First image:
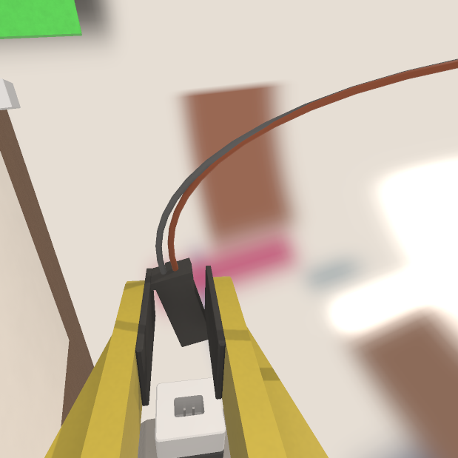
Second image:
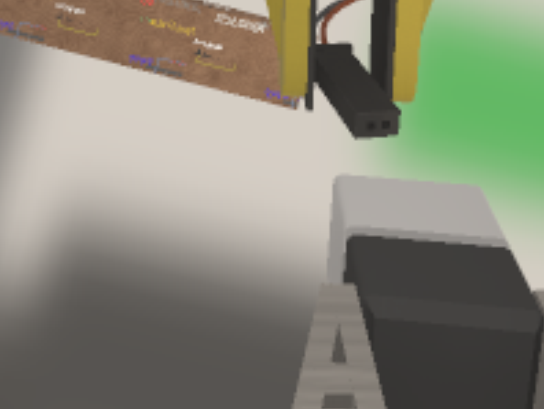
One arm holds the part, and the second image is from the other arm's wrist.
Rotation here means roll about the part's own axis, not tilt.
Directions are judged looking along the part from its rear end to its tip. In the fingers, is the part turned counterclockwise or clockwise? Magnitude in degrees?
counterclockwise, 2 degrees
